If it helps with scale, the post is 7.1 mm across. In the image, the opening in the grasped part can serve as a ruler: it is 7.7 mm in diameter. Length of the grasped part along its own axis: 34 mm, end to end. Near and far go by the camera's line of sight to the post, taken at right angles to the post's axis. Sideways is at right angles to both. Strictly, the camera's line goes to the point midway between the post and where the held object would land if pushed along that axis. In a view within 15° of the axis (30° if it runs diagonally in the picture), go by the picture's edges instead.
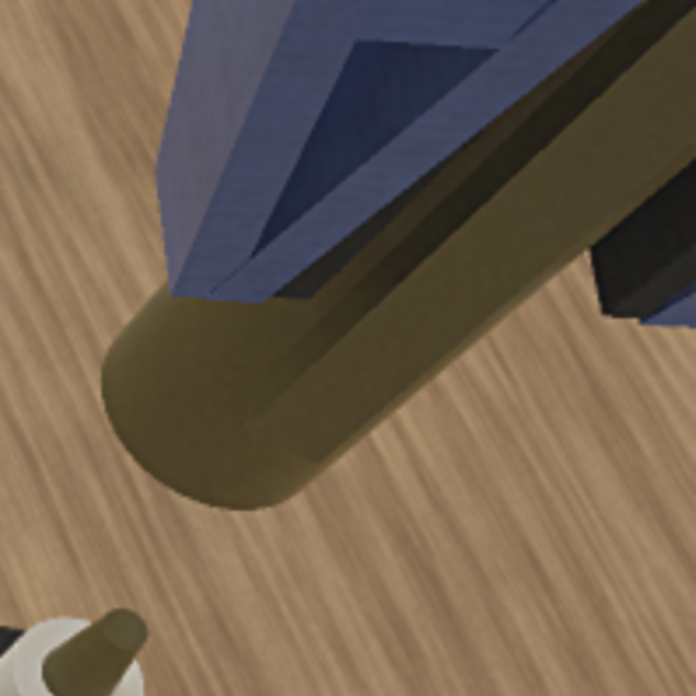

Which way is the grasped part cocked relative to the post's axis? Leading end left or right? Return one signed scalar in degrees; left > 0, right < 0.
3.3
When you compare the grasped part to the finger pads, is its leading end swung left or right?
Left
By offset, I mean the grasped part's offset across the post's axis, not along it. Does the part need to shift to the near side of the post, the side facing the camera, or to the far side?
near
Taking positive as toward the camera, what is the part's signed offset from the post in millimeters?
-4 mm
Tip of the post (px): x=125, y=628
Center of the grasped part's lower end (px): x=209, y=410
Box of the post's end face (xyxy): [102, 608, 148, 649]
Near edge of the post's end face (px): x=112, y=643
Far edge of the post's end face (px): x=138, y=614
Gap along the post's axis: 9 mm
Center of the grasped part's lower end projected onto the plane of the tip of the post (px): x=106, y=528
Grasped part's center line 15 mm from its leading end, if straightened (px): x=429, y=160
